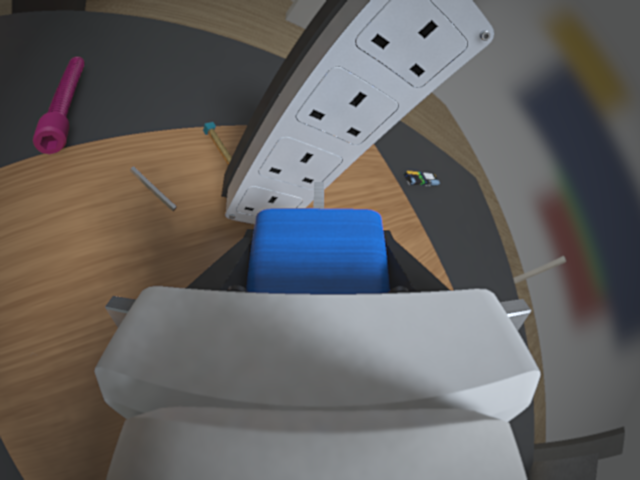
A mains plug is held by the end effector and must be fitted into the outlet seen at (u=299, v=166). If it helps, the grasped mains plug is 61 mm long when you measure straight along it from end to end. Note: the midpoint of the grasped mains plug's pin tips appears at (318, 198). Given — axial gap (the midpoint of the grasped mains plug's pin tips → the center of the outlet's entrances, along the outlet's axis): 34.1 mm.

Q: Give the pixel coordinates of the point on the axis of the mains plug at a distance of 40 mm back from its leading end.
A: (318, 285)

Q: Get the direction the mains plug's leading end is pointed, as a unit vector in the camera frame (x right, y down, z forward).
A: [0.01, -0.88, 0.47]

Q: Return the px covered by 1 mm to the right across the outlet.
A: 1.8

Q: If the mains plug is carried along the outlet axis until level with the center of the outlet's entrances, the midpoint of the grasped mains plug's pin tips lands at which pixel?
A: (313, 144)

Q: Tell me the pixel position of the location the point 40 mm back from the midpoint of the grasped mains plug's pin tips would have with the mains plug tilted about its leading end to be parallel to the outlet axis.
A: (328, 286)

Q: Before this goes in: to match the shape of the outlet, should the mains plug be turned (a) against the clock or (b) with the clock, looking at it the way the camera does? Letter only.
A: b

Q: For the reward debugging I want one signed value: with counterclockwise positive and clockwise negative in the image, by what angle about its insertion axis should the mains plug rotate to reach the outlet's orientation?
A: -32°

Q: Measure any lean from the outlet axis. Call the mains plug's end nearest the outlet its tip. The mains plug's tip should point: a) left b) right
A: a

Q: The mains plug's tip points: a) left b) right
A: b

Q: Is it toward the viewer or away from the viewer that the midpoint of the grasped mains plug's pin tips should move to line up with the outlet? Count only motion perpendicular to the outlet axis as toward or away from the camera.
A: Away

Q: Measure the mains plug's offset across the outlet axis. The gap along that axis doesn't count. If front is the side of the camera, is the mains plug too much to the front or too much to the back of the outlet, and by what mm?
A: Too much to the front, 16.1 mm.

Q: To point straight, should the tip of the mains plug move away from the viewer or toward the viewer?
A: toward

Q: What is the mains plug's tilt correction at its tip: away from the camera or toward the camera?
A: The tip needs 3° toward the camera.

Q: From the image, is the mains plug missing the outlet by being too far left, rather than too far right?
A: No

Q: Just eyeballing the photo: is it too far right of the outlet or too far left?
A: It's too far right.
